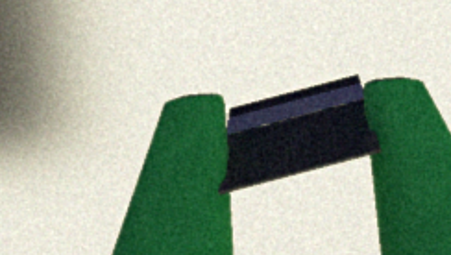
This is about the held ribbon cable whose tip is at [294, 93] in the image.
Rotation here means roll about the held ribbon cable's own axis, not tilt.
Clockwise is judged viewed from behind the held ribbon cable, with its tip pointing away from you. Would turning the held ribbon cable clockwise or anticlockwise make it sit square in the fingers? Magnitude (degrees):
Clockwise, 10.3°
